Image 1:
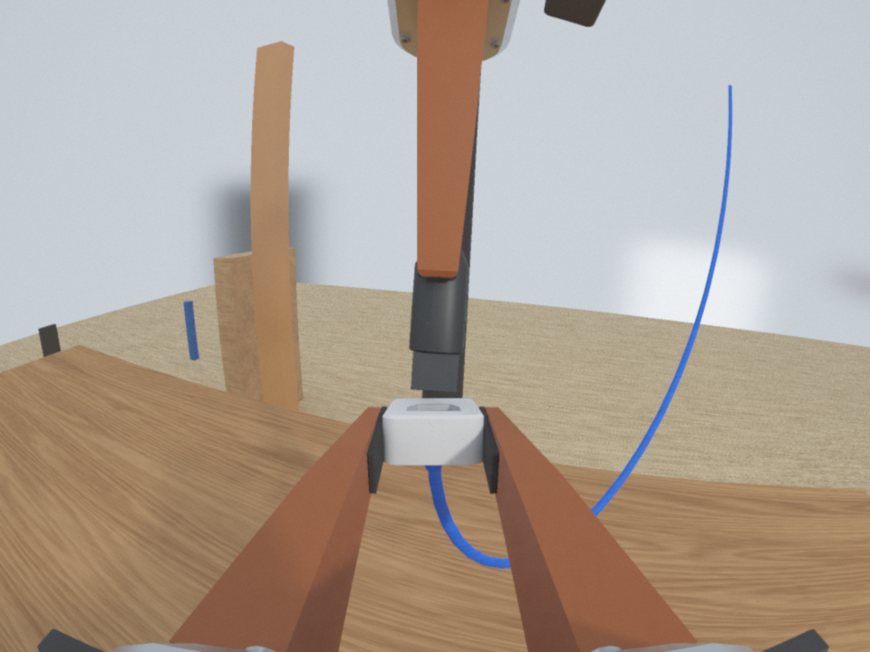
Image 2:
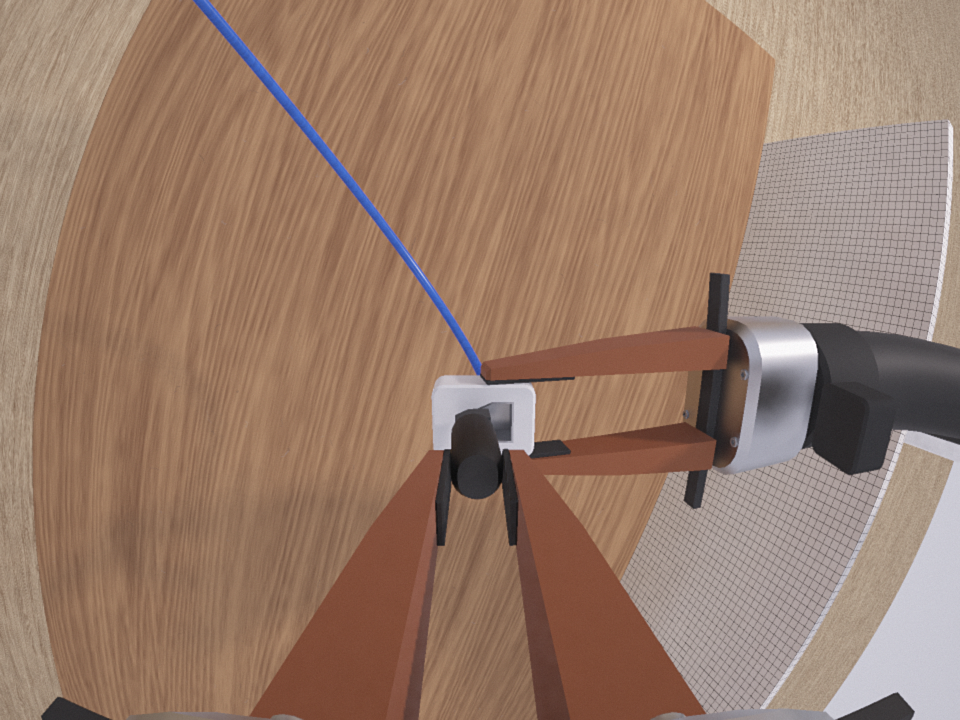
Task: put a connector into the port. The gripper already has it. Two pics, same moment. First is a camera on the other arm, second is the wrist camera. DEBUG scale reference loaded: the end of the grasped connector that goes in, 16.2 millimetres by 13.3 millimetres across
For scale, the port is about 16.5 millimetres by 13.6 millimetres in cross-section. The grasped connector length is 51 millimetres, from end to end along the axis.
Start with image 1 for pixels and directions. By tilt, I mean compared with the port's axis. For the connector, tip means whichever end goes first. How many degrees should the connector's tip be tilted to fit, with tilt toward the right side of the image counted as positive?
4°
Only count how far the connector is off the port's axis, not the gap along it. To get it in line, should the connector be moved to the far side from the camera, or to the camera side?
To the camera side, 9.6 mm.
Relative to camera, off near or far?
Far
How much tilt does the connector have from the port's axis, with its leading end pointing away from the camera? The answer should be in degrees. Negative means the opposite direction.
2
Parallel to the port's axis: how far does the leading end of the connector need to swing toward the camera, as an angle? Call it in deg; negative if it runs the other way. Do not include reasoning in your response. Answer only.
2
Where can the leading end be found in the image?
(433, 388)
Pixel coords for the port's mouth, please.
(433, 407)
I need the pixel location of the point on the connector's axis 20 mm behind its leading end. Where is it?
(437, 334)
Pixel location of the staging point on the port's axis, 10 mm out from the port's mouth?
(433, 379)
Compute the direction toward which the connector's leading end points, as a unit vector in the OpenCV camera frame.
[-0.07, 1.00, 0.02]
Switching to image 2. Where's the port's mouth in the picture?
(495, 422)
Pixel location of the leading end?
(471, 428)
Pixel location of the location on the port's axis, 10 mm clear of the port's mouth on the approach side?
(496, 431)
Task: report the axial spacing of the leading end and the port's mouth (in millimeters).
5.7
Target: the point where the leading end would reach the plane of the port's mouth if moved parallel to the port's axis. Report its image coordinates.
(471, 423)
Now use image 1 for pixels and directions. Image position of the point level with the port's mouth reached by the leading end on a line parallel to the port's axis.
(433, 403)
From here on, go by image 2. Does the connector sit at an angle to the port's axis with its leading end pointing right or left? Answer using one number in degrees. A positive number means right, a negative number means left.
-3
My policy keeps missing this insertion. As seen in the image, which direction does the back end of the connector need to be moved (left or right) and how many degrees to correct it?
Left, 3 degrees
